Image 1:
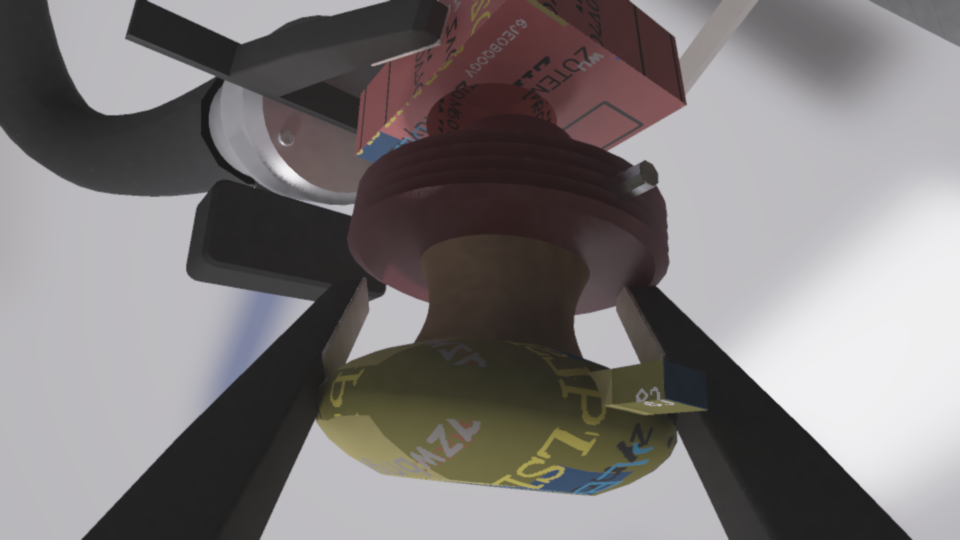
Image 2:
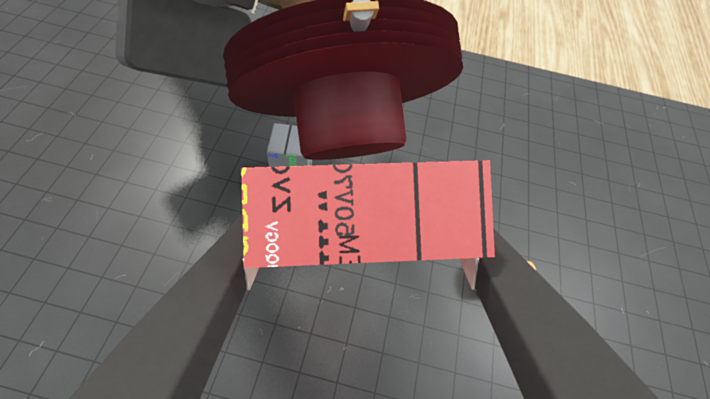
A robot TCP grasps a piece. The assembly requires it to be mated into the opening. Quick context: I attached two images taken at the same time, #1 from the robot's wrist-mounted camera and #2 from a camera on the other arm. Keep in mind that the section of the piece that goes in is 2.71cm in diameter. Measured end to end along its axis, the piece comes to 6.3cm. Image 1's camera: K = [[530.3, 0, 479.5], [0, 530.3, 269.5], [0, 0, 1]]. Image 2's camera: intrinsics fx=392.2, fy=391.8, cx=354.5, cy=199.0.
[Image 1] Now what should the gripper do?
Tilt the piece's back end 5° right, pivoting on its tip. Move the piece 4.5 mm left. Then guide it straight in.
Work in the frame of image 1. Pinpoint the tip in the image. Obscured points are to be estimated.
(513,155)
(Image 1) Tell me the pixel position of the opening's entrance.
(491,127)
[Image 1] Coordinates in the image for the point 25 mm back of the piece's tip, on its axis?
(504,267)
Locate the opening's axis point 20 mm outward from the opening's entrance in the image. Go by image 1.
(492,212)
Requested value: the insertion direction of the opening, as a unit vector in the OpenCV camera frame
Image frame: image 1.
[0.00, -0.93, 0.36]
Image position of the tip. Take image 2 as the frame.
(354,152)
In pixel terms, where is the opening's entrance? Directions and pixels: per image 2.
(342,178)
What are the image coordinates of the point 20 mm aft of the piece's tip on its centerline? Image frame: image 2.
(344,74)
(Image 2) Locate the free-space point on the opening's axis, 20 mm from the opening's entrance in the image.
(339,98)
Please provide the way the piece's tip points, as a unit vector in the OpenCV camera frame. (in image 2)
[0.13, 0.99, 0.01]
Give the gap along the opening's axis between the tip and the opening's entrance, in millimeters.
7.0
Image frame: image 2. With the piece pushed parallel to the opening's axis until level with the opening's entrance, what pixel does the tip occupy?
(355,179)
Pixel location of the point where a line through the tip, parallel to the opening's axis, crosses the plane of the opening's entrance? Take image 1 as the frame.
(513,126)
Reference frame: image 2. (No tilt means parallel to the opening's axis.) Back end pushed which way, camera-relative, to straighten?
Away from the camera.
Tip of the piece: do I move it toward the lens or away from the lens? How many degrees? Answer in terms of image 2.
Toward the lens, 2°
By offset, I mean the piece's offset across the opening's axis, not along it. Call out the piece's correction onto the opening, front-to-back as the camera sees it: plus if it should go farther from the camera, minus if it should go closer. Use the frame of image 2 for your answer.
-3.2 mm
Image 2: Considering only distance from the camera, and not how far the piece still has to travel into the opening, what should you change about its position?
Move it closer to the camera
